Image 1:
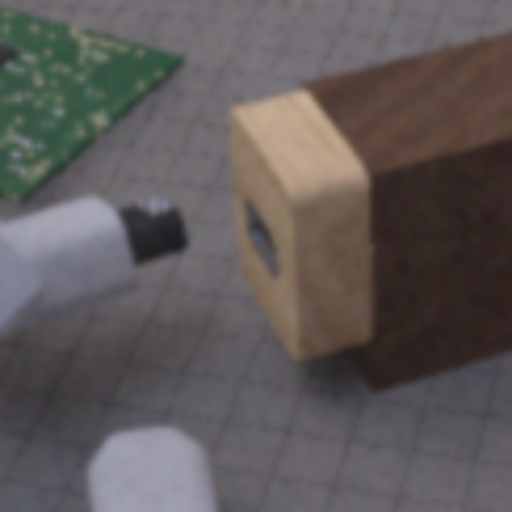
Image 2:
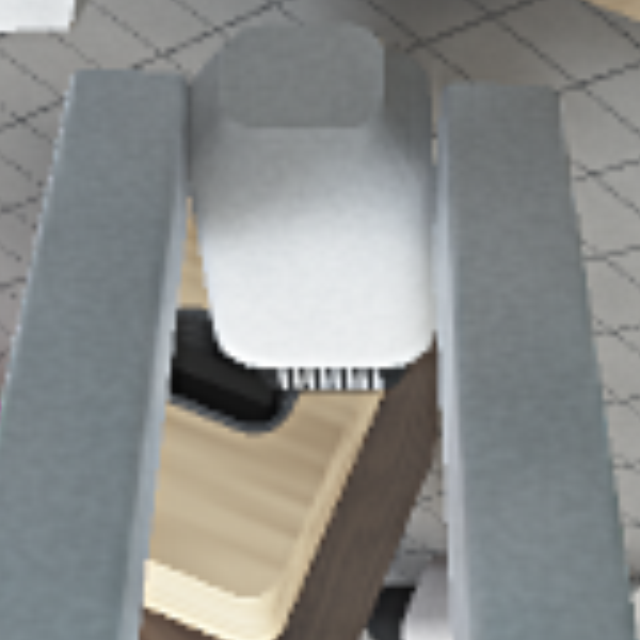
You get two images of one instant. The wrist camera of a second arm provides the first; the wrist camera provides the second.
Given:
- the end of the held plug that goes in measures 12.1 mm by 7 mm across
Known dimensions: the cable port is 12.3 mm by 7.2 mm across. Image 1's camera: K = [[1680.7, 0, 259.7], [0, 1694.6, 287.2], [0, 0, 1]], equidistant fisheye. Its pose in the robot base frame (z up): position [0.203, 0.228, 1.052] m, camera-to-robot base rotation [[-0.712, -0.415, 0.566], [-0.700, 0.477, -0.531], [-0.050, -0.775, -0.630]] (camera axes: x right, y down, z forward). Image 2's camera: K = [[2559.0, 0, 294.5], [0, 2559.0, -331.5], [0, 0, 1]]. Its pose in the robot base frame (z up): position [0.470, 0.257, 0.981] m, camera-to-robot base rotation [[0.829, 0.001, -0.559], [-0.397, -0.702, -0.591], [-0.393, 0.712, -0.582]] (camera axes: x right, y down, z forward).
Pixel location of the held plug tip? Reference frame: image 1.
(174, 222)
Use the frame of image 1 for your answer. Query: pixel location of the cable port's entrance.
(261, 237)
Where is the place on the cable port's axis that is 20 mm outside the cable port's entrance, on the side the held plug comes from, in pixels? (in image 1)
(132, 272)
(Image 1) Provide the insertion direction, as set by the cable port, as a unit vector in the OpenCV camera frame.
[0.93, -0.26, 0.25]
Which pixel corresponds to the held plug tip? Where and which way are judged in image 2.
(333, 351)
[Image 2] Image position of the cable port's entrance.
(220, 369)
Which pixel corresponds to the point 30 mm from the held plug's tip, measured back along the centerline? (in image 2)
(311, 150)
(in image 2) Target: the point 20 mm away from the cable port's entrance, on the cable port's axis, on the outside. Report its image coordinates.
(211, 258)
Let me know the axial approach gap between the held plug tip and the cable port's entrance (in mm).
10 mm
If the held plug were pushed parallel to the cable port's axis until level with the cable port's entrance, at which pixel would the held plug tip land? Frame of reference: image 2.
(333, 406)
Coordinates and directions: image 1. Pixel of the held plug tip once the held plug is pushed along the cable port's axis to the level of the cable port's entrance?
(238, 204)
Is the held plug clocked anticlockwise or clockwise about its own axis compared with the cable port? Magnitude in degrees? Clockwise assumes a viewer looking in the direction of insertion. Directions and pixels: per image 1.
Anticlockwise, 21°
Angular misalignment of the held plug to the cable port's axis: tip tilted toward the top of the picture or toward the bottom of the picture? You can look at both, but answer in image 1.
Up
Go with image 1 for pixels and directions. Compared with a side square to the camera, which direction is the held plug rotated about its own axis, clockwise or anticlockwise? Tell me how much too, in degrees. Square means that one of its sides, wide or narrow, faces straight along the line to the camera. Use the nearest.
Clockwise, 17°
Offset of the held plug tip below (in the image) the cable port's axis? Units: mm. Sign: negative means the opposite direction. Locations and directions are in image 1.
-6
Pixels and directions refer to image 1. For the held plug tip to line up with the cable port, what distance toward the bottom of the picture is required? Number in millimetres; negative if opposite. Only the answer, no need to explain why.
6
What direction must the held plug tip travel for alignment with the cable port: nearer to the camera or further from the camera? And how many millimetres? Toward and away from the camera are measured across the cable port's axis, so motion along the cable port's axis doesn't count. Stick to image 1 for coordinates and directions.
Nearer, 8 mm
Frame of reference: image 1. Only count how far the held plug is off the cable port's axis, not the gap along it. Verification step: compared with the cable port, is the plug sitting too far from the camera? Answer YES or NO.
YES
